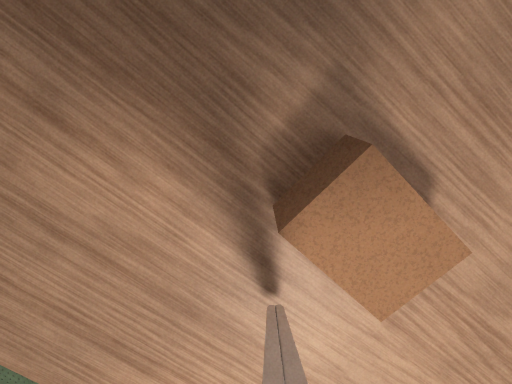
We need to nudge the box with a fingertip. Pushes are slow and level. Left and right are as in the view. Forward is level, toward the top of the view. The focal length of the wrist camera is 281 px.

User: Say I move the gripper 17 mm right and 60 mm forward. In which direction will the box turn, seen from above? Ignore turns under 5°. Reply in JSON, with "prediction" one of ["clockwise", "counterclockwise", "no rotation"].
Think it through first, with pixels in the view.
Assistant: The push goes from [275, 307] to [317, 194].
In the view, it goes mostly up.
The center of mass is at [362, 226]. Projected to the push's height, it's at [356, 219].
The push's line passes left of the center of mass.
Pushing up, left of the center of mass, turns it clockwise.
Answer: {"prediction": "clockwise"}
